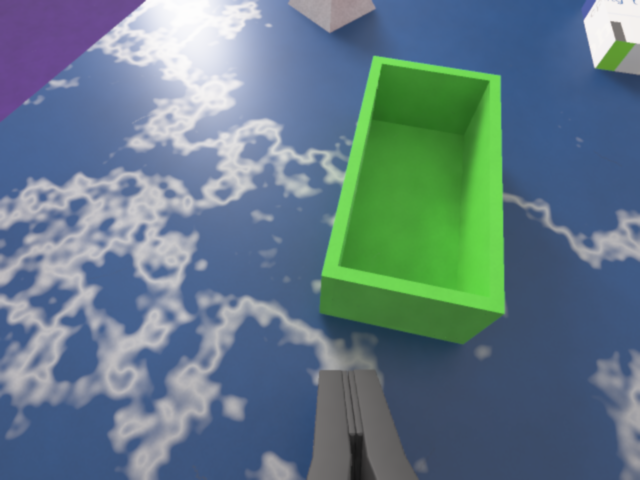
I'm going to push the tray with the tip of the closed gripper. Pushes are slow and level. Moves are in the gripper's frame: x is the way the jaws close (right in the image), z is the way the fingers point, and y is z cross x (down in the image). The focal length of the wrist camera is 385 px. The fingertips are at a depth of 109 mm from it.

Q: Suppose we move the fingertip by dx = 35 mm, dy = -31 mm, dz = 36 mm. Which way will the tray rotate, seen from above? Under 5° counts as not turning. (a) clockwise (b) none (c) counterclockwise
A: c

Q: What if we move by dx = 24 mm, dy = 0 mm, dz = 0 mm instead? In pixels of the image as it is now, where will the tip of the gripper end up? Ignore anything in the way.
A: (430, 403)
